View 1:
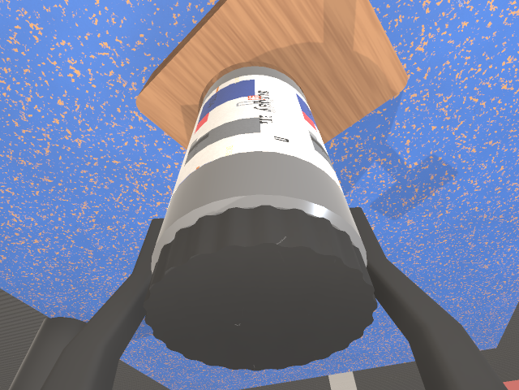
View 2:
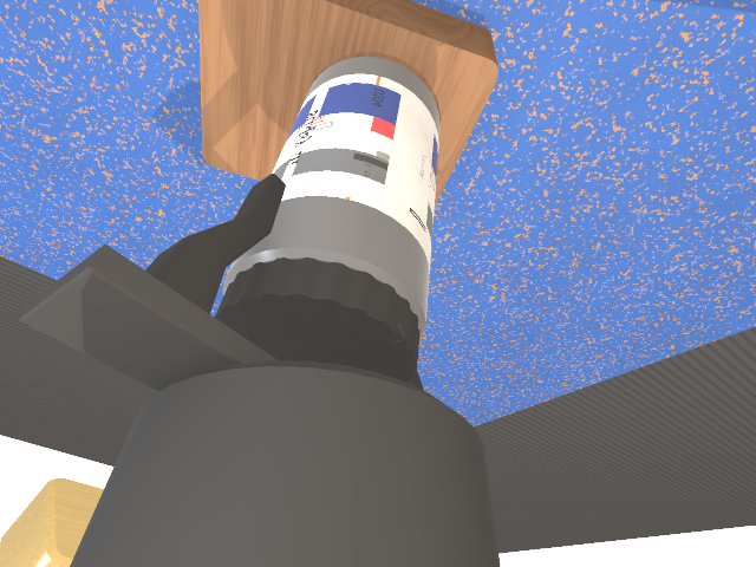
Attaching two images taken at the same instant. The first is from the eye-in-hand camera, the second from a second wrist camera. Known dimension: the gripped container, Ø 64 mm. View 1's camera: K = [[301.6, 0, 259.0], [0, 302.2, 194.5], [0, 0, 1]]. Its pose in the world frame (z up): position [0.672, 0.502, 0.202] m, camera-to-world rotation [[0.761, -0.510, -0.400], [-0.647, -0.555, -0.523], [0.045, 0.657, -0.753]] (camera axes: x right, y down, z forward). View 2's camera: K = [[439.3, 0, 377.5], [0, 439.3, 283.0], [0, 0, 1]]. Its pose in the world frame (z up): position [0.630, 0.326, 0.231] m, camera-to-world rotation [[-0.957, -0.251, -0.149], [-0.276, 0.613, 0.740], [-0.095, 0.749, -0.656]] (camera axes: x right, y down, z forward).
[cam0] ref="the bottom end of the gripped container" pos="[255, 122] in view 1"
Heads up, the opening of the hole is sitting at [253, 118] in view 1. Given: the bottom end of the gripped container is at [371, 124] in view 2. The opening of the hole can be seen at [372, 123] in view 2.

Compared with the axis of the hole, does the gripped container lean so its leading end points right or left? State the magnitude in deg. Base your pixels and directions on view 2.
Right, 1.3°
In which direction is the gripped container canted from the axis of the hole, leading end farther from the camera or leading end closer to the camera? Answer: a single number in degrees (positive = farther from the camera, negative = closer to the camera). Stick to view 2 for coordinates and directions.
-3.0
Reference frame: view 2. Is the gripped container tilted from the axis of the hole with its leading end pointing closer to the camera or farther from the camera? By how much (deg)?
Closer, 3.0°
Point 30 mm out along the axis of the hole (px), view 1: [254, 145]
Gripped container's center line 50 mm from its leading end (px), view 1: [256, 168]
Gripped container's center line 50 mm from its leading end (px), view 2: [354, 193]
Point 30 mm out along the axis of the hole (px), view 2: [364, 158]
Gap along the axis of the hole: 3.0 mm
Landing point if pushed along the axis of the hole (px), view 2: [372, 120]
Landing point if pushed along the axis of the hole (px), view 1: [254, 119]
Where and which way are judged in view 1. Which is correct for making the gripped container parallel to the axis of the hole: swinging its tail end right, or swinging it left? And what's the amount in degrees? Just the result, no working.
Right, 1.0°
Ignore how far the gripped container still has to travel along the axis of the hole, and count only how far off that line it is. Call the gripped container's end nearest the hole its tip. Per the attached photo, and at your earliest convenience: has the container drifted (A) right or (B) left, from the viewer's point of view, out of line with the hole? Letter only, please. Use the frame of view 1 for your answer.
A
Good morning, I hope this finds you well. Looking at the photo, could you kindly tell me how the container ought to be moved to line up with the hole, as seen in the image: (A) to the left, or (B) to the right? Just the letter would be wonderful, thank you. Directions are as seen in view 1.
A
